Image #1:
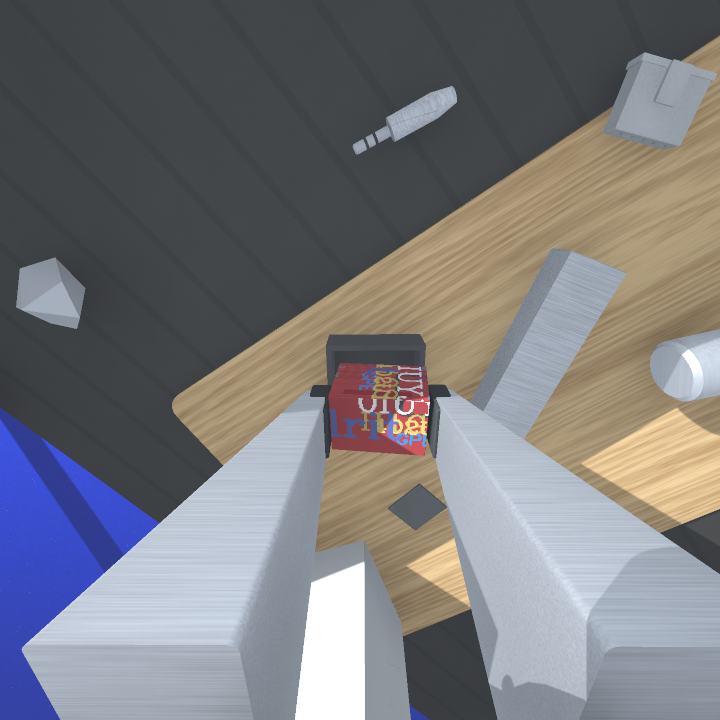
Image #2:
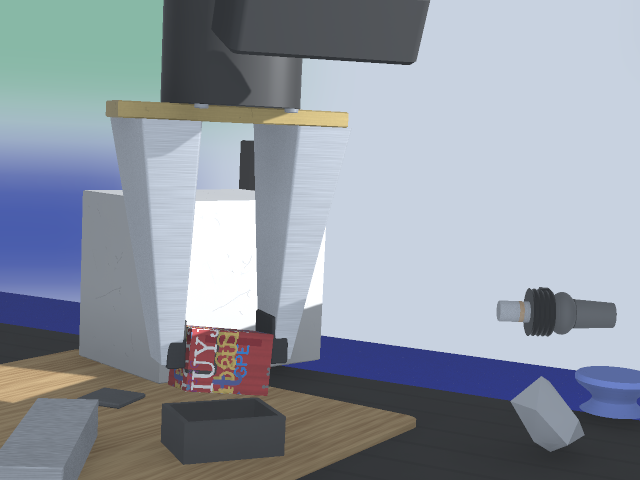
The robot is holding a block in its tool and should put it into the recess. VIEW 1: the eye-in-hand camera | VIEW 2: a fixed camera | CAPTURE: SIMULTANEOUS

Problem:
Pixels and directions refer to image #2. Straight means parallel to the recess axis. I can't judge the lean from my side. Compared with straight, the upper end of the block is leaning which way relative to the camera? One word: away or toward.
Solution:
away
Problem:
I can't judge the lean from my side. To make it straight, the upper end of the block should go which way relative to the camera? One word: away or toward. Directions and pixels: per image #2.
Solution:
toward
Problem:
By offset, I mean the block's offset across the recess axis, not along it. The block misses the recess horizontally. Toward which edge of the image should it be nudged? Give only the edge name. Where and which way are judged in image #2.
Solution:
right
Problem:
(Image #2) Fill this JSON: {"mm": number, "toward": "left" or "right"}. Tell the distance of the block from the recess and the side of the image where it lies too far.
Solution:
{"mm": 2.5, "toward": "left"}
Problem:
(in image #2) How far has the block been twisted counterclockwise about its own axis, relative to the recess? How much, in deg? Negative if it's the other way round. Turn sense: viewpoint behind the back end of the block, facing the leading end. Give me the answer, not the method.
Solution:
0
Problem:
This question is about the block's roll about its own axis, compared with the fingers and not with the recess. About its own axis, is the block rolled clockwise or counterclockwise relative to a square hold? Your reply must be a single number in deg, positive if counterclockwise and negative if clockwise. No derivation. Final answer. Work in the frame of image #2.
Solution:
0
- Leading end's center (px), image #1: (382, 389)
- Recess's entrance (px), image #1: (375, 379)
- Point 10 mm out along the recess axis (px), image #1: (376, 390)
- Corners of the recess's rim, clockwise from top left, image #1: (331, 350), (420, 350), (416, 406), (333, 406)
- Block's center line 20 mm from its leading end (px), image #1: (378, 421)
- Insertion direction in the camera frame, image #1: [0.01, -0.36, 0.93]
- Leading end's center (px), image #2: (217, 390)
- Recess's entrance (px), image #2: (223, 409)
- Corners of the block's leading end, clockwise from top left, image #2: (167, 384), (246, 389), (267, 395), (185, 391)
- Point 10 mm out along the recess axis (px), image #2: (224, 383)
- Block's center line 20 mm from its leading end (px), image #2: (222, 337)
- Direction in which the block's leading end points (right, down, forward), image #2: [-0.10, 0.99, -0.05]
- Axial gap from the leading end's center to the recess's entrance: 7.5 mm
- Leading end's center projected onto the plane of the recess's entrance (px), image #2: (216, 409)
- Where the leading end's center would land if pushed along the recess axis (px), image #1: (381, 381)
